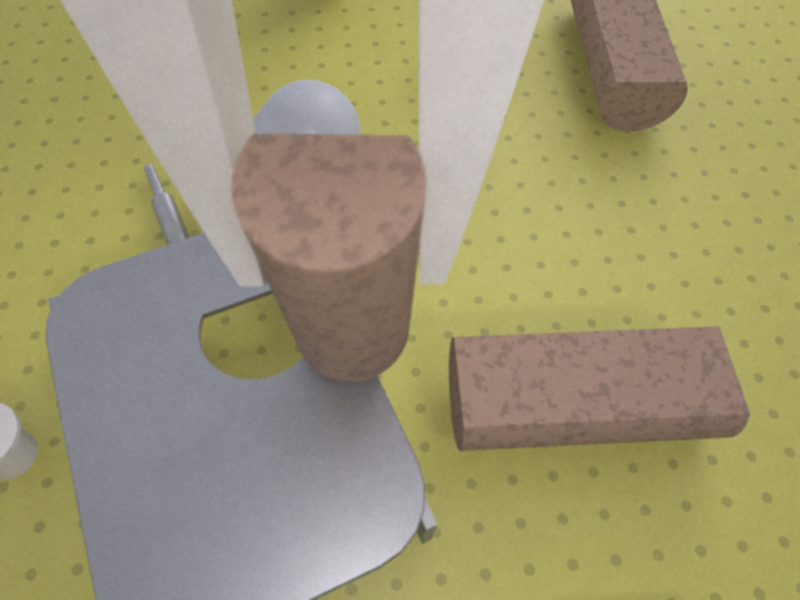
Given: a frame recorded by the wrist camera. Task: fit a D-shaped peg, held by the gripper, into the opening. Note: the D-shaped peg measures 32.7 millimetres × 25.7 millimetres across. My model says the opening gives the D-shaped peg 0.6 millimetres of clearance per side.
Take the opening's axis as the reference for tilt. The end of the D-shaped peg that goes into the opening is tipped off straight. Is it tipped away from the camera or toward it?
away

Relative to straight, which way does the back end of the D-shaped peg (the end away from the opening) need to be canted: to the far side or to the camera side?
Far side

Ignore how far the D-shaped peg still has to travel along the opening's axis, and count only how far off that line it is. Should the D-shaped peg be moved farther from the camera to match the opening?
Yes

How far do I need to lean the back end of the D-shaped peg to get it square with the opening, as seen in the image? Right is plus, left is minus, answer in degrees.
3°

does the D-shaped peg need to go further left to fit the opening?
yes

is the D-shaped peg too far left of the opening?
no

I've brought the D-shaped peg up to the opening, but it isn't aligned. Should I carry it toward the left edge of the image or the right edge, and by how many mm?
The left edge, 26 mm

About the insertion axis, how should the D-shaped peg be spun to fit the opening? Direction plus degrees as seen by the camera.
CCW 24°

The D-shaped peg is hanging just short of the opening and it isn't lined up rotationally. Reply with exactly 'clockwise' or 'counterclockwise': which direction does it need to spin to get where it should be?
counterclockwise

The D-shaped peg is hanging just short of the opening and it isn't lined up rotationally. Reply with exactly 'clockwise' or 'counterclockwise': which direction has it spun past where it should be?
clockwise
